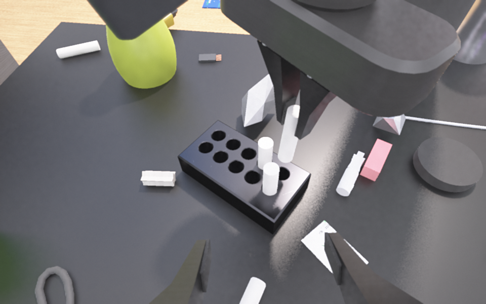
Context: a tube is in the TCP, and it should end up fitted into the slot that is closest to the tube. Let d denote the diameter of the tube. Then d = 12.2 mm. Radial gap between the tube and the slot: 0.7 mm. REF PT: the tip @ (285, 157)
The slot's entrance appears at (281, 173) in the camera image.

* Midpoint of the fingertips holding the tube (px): (292, 127)
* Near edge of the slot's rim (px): (280, 180)
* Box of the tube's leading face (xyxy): [278, 152, 291, 162]
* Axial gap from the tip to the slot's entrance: 22 mm
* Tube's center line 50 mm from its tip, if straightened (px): (290, 114)
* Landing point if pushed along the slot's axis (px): (283, 172)
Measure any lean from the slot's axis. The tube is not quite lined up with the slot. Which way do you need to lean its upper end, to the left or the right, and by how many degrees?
To the left, 3°
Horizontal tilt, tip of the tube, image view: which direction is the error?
Left
